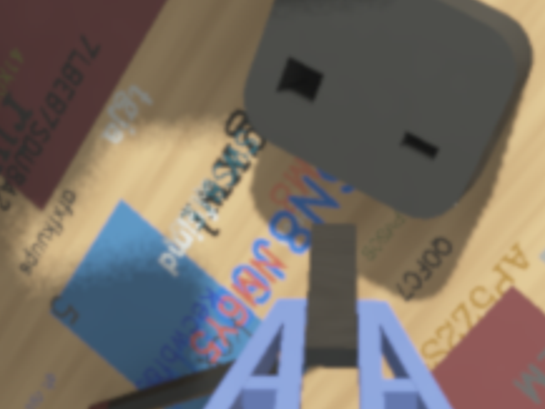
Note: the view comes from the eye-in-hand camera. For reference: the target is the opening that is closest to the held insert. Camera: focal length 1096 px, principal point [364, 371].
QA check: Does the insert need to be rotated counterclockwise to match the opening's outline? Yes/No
No
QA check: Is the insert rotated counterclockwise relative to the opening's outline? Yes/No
Yes
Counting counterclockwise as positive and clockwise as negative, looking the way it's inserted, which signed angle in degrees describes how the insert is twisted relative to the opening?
20.2°
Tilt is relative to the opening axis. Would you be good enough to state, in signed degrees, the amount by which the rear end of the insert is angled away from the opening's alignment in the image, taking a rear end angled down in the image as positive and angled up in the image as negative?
+7.7°
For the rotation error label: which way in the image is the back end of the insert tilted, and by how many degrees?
Right, 19.3°
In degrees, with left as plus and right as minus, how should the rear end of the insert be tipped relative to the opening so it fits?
+19.3°
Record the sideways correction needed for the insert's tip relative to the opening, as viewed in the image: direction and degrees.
Right, 19.3°
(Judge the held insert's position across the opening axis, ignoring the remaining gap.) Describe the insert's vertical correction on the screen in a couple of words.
Move it up
